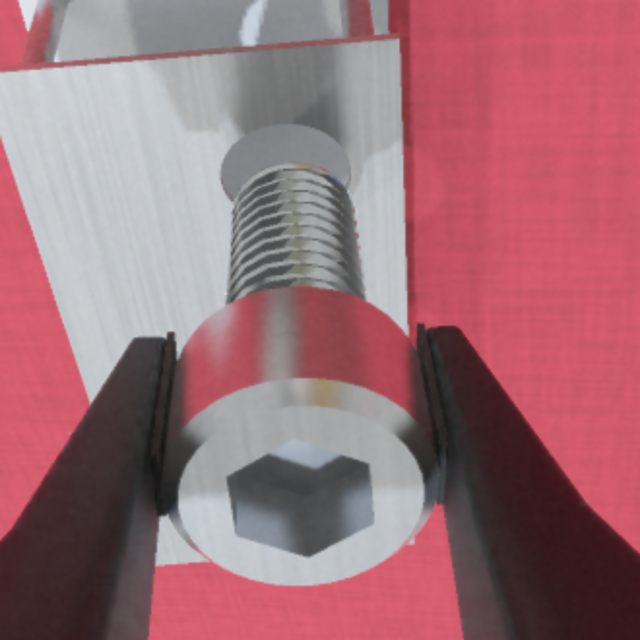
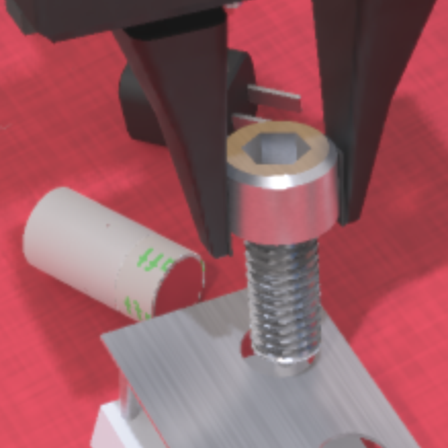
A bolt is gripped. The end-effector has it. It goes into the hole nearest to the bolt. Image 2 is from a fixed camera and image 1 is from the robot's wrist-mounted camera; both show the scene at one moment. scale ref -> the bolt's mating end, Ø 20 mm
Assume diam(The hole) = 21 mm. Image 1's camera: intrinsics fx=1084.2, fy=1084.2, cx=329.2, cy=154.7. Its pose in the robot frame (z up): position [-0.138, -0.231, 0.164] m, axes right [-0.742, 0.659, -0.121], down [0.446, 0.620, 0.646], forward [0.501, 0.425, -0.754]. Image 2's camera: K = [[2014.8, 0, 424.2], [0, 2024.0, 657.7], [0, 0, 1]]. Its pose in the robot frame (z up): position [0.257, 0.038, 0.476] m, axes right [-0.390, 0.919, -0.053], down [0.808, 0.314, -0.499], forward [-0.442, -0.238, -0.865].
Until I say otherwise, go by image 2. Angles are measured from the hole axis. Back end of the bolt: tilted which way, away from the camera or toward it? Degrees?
Away from the camera, 10°
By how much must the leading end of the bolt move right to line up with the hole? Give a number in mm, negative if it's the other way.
-2
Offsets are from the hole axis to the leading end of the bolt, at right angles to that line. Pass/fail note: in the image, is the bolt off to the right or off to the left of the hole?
Off to the right
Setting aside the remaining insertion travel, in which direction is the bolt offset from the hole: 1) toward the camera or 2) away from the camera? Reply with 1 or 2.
1
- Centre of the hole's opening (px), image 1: (285, 175)
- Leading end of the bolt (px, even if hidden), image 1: (293, 213)
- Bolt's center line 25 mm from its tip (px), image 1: (295, 307)
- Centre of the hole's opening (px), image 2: (277, 348)
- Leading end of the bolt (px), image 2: (286, 343)
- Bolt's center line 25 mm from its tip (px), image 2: (282, 266)
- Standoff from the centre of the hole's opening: 5 mm
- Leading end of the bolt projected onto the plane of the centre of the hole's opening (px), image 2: (285, 356)
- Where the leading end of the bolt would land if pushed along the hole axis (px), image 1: (292, 191)
